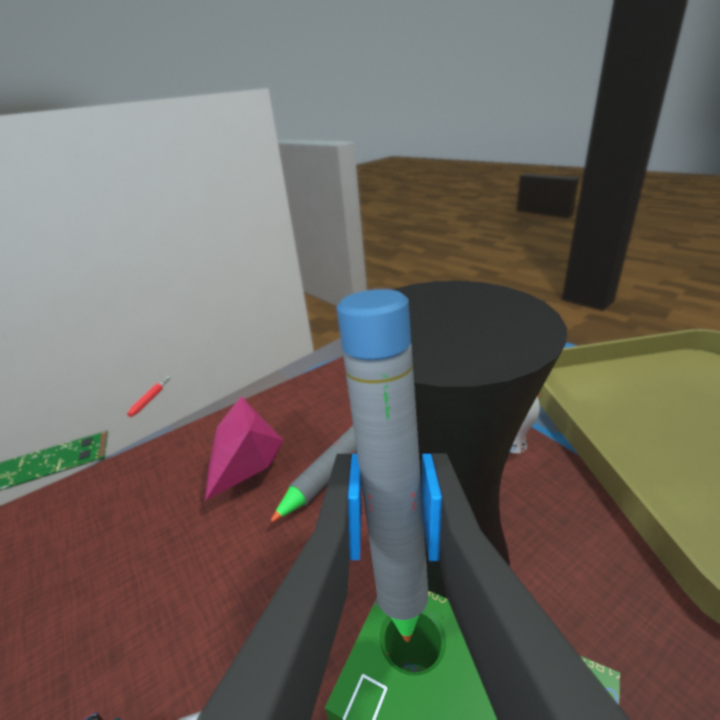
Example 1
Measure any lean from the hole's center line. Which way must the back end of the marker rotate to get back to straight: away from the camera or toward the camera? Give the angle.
Toward the camera, 7°
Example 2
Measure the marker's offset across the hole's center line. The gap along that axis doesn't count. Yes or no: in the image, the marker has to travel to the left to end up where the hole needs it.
No
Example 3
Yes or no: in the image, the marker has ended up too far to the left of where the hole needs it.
Yes
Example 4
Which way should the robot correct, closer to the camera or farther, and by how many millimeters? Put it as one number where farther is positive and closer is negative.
+3.9 mm
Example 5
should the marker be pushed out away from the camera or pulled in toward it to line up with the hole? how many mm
pushed out away from the camera, 3.9 mm
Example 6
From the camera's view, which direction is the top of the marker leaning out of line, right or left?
Left
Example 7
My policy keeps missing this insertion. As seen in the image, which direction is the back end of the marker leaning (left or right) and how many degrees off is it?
Left, 2 degrees
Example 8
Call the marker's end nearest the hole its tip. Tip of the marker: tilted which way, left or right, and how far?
2° to the right
